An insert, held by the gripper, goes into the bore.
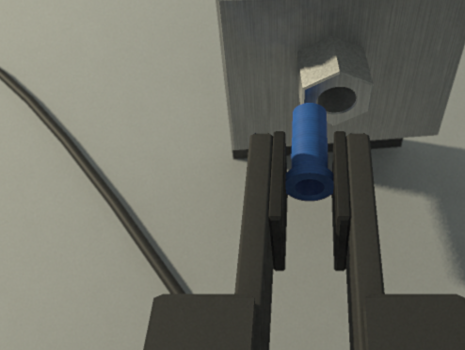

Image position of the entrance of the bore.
(337, 100)

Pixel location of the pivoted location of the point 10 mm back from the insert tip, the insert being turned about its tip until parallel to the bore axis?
(315, 151)

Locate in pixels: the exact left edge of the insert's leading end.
(292, 115)

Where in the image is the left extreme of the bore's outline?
(317, 104)

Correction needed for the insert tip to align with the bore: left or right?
right

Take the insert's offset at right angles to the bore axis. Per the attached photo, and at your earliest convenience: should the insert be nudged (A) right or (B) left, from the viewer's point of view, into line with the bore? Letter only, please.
A

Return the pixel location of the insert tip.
(309, 114)

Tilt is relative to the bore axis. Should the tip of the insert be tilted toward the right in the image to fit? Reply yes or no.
no

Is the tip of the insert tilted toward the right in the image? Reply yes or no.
yes

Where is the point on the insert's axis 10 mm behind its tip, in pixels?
(309, 151)

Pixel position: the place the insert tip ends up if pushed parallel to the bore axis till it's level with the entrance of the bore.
(308, 107)

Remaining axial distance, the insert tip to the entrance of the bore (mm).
2 mm
